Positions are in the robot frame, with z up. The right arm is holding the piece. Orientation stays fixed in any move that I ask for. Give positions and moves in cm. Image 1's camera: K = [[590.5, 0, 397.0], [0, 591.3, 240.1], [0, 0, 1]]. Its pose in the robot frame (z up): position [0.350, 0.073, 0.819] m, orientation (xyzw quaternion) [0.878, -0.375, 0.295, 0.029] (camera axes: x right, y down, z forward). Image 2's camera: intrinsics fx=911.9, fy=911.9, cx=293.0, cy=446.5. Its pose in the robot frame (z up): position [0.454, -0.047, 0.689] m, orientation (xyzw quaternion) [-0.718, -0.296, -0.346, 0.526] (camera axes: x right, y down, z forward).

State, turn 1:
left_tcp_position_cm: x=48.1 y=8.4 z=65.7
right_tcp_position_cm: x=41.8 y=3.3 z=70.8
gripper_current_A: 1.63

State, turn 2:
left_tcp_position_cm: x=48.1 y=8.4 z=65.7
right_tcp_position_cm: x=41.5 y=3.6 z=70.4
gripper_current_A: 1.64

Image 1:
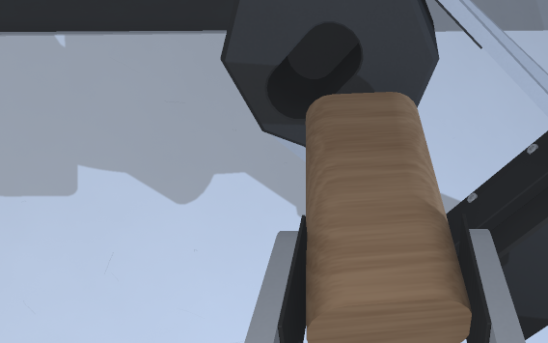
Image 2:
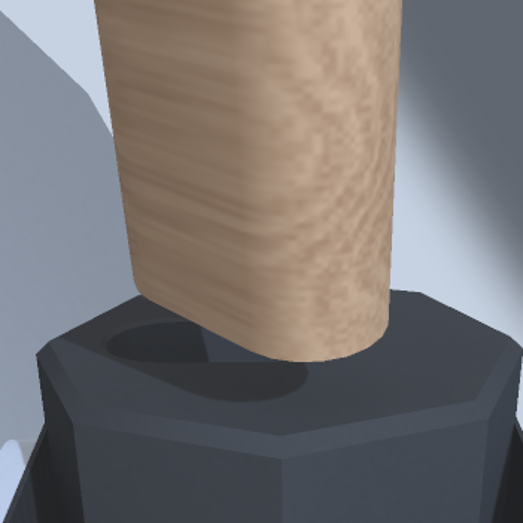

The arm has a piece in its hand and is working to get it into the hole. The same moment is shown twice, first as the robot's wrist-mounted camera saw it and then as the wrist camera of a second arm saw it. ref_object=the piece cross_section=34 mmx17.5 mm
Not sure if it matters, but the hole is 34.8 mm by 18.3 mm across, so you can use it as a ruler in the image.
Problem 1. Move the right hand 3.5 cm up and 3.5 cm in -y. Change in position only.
x=0.0 y=-3.5 z=3.5
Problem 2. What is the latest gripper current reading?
1.64 A
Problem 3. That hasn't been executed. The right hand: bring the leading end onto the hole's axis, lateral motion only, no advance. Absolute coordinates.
x=41.0 y=5.4 z=70.2
